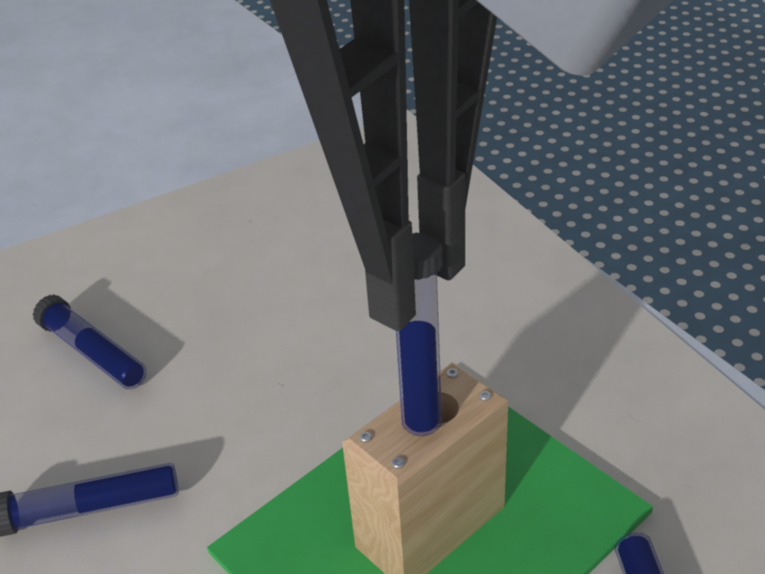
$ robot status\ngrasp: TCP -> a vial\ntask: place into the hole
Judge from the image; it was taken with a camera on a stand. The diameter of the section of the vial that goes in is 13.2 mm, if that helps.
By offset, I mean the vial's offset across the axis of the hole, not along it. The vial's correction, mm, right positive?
5.3 mm
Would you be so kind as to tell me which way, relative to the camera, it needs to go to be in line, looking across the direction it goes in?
Away from the camera
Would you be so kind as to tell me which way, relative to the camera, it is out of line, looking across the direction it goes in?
Toward the camera
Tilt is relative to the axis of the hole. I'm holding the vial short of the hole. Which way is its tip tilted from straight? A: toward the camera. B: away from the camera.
A
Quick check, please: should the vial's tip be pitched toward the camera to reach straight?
No
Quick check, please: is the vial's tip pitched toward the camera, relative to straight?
Yes
